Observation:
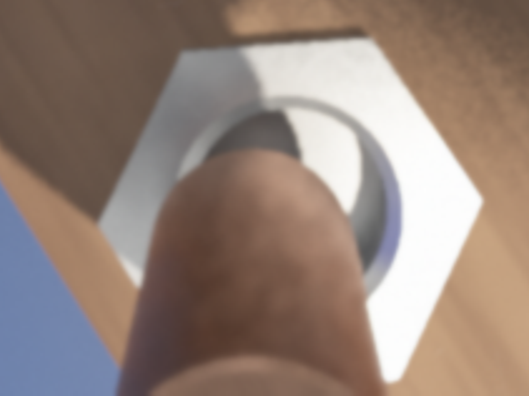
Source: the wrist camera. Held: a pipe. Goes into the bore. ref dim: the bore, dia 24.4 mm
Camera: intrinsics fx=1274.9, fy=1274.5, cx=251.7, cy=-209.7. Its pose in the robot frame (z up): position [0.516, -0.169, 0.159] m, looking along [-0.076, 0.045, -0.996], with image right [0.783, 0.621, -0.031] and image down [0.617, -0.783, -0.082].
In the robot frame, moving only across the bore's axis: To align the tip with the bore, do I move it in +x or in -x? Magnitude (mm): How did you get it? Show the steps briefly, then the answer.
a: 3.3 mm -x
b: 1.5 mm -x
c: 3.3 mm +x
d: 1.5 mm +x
Move right ≈ 4.2 mm, along [0.78, 0.62, 0.00]
Move down in the image ≈ -2.9 mm, along [0.62, -0.78, 0.00]
x: 4.2 × 0.78 + -2.9 × 0.62 = 1.5 mm
So: d
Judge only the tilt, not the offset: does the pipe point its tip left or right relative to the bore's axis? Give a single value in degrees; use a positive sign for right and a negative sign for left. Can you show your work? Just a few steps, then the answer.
Tip at [252, 251]
30 mm back along its center line: [252, 367]
If it were straight, that would be at [242, 340]
The difference has a component of 10.1 px right
At about 10.7 px/mm, that's 10.1 / 10.7 = 0.9 mm
Its back end leans asin(0.9 / 30) = 2° that way, so its tip points left
So: -2
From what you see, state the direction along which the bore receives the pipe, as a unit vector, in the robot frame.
[0.00, 0.00, -1.00]
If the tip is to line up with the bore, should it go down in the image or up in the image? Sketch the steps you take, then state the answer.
Tip at [252, 251], bore at [288, 213]
Gap along the axis ≈ 6.2 mm
Pushed straight in, it lands at [253, 237]
Its miss has a component of 24.4 px down in the image
Scale that way ≈ 8.41 px/mm
Offset = 24.4 / 8.41 = 2.9 mm
So: up
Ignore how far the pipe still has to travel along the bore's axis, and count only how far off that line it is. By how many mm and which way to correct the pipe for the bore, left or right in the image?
4.2 mm right
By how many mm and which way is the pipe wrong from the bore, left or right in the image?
4.2 mm left
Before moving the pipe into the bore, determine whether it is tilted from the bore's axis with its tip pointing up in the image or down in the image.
up
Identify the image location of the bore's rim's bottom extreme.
[288, 316]
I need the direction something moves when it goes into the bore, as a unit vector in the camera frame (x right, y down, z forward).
[0.03, 0.08, 1.00]
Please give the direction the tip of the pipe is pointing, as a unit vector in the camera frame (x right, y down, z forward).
[0.00, 0.00, 1.00]
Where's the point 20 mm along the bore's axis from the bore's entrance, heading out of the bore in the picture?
[287, 259]
